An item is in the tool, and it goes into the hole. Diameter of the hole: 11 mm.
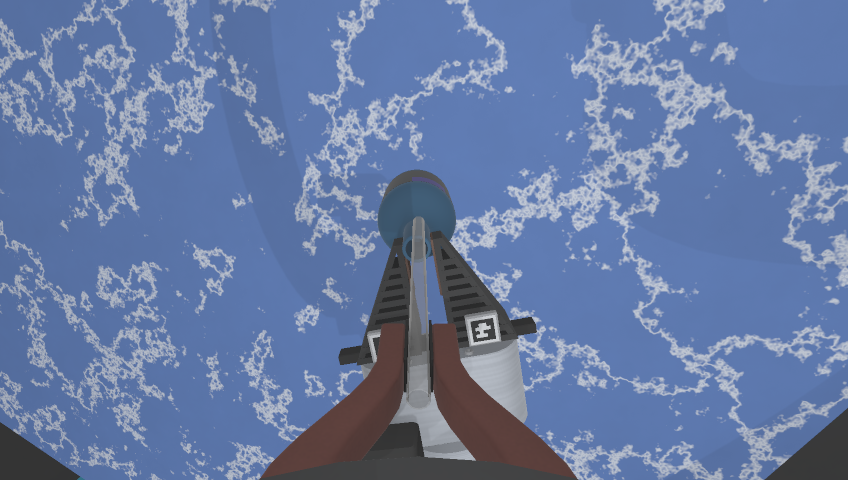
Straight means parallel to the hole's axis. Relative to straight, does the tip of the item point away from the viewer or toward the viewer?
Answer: toward

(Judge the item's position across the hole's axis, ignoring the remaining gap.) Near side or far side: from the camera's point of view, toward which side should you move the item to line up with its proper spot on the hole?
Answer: Far side

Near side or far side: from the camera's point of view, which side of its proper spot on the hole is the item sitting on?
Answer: Near side

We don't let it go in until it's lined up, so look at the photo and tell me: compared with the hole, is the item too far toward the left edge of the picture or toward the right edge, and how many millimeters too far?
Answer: Toward the right edge, 1 mm

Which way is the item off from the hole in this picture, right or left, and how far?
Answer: Right, 1 mm
